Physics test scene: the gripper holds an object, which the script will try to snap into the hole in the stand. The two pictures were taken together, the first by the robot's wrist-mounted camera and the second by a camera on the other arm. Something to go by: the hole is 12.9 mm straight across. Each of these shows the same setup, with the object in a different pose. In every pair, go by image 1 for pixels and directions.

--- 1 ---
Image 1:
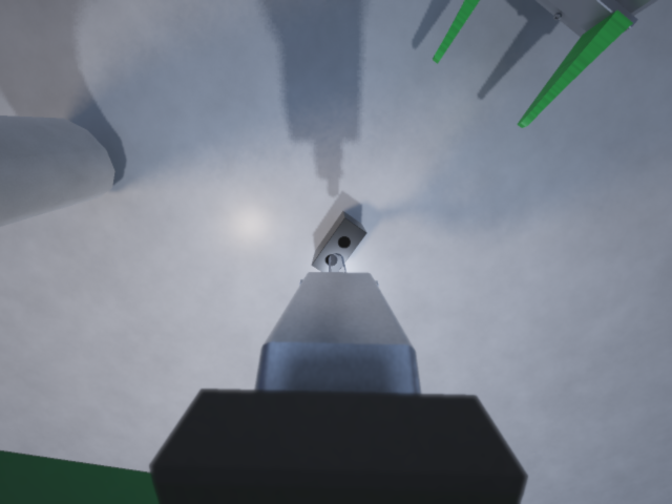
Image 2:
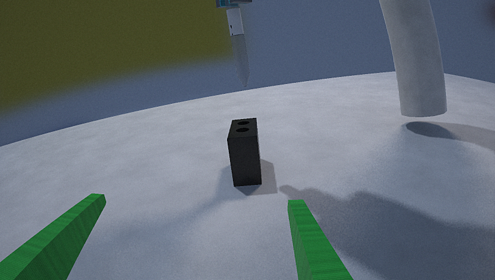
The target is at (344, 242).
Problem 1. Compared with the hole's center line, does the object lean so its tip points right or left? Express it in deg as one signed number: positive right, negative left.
-2

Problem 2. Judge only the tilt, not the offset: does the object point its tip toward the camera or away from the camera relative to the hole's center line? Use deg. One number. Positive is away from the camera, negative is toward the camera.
-2

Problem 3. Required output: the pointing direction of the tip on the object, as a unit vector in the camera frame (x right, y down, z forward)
[-0.05, -0.33, 0.94]

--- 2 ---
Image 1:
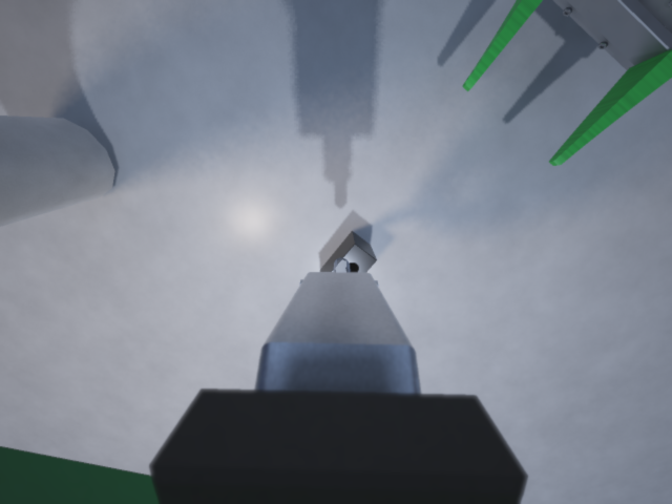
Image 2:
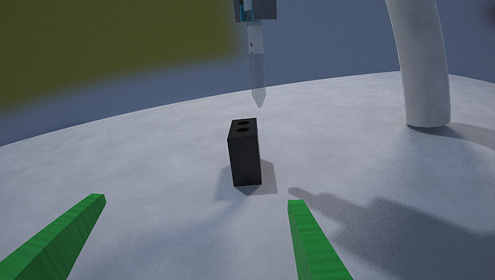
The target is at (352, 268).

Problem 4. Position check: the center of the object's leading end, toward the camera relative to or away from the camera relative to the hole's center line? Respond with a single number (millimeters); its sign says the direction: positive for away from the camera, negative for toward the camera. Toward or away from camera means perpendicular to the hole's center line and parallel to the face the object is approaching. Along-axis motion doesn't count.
-17.5

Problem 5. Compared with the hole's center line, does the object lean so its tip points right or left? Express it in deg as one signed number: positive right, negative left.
0

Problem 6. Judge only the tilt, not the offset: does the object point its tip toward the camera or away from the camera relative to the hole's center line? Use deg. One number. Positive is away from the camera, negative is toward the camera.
3

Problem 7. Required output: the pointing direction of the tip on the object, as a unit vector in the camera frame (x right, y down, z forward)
[0.02, -0.28, 0.96]

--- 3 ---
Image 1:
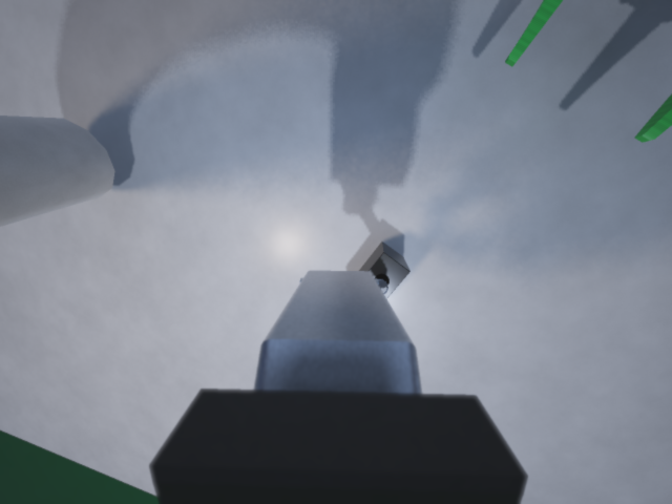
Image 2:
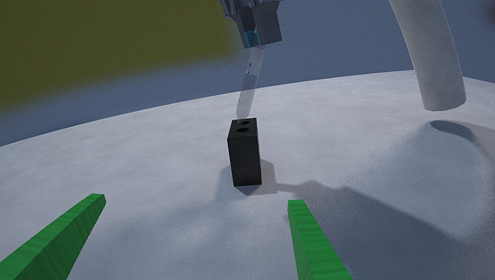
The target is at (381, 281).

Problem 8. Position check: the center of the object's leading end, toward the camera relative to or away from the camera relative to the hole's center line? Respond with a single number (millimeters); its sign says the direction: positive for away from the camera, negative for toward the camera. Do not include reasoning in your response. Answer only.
0.9

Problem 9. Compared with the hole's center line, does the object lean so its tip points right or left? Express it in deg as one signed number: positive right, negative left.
18

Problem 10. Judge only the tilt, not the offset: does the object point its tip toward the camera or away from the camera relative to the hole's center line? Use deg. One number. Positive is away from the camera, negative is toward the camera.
10

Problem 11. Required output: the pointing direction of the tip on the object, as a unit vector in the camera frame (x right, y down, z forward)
[0.47, -0.07, 0.88]

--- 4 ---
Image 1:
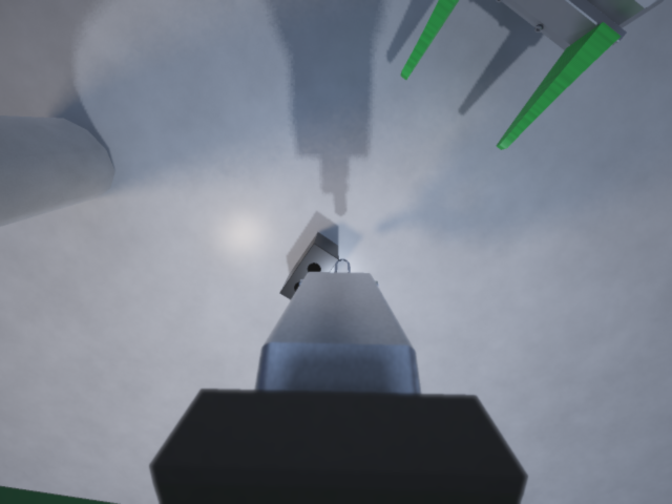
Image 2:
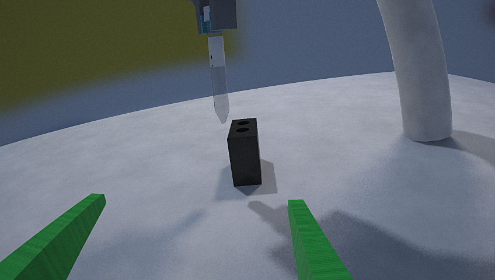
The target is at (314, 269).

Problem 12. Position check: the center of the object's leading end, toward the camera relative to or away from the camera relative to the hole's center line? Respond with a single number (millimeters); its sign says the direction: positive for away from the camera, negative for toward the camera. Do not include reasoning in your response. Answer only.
-15.0

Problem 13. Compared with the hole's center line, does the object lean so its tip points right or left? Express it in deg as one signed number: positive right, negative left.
2

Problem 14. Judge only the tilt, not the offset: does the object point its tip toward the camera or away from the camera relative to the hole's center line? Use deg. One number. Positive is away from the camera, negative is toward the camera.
0

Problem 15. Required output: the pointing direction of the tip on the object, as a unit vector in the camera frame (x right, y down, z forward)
[0.03, -0.27, 0.96]

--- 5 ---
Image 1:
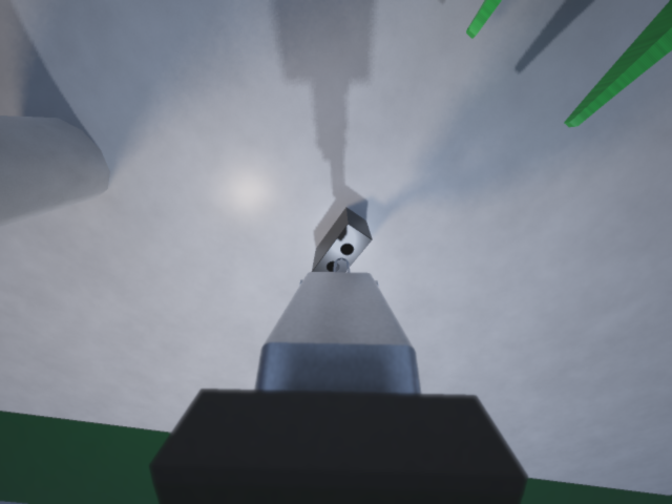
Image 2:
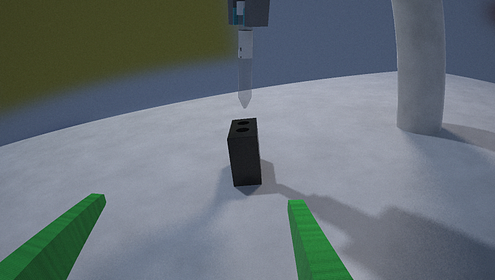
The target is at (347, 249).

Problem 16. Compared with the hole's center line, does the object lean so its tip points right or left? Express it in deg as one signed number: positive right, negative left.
0

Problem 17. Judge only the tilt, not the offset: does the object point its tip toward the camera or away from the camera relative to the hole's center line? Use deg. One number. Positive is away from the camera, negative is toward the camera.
11

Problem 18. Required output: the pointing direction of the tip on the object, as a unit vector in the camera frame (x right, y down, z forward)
[0.02, -0.28, 0.96]

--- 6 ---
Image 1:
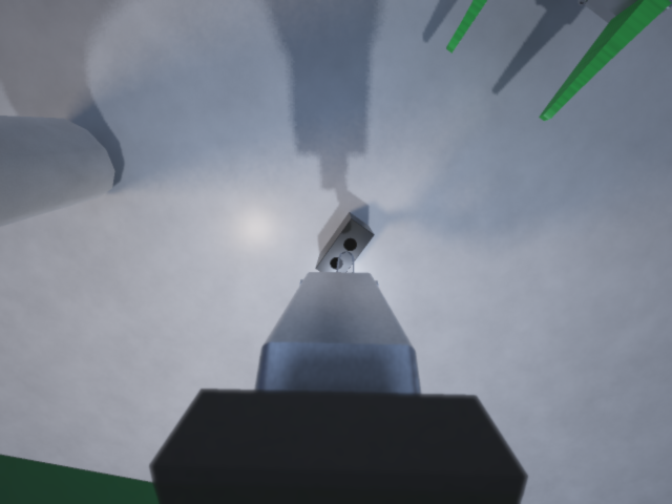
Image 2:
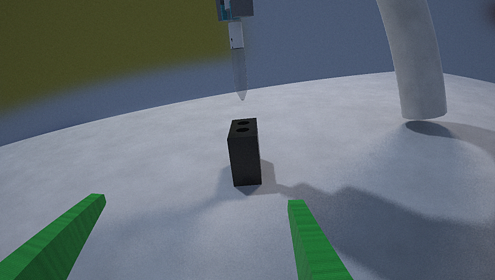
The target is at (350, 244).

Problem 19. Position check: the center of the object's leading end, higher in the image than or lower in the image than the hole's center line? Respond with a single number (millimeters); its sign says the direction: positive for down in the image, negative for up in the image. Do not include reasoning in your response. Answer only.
0.4

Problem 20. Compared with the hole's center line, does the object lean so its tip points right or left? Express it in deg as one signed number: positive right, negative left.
3

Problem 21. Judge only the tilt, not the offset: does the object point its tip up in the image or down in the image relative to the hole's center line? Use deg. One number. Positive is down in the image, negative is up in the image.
-4

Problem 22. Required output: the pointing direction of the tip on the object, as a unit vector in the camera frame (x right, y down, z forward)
[0.07, -0.35, 0.93]
